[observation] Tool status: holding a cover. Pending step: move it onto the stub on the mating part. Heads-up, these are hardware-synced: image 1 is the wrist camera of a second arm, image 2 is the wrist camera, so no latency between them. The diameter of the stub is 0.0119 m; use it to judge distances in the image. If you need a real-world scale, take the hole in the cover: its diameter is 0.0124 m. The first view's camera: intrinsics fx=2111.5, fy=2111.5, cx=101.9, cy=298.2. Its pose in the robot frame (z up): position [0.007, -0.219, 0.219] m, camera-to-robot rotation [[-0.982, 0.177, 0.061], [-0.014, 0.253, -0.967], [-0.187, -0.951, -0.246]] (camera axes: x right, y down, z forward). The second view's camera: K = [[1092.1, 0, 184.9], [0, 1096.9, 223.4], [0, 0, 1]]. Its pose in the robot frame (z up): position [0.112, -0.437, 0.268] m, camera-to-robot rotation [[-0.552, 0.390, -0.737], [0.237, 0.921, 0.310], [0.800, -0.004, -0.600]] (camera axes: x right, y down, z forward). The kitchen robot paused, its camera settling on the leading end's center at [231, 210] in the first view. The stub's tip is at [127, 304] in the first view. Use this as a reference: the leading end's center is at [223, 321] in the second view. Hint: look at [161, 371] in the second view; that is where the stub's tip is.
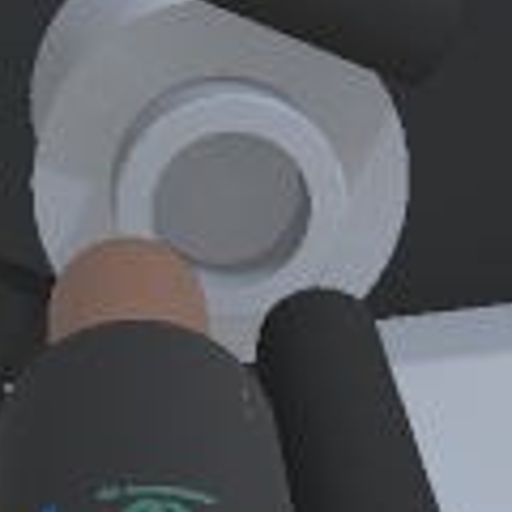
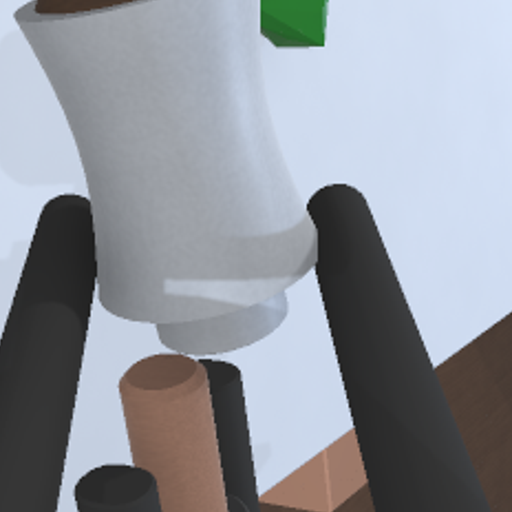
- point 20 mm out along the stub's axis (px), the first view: [123, 218]
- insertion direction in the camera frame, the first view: [0.01, 0.37, -0.93]
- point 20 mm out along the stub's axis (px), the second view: [137, 233]
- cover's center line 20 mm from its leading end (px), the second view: [188, 185]
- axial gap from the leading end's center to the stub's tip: 3.6 mm
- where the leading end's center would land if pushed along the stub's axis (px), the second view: [226, 344]
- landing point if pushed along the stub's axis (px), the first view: [234, 226]

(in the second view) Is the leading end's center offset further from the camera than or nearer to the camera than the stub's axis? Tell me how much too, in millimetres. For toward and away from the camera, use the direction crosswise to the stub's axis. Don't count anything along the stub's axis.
4.2 mm further

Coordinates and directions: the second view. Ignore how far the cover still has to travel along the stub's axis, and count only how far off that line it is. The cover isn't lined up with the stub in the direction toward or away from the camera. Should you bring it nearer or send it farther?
Nearer

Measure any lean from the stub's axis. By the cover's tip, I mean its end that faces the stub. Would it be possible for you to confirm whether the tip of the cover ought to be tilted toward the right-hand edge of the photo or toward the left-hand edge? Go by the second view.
It ought to be tilted toward the left-hand edge.

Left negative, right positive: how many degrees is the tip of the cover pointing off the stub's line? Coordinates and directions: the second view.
6°

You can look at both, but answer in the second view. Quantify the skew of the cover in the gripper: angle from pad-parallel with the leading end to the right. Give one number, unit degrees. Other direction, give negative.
11

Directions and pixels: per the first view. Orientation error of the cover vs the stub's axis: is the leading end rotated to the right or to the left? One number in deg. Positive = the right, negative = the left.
2

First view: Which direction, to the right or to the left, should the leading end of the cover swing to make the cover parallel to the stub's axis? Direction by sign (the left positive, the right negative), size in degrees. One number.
2
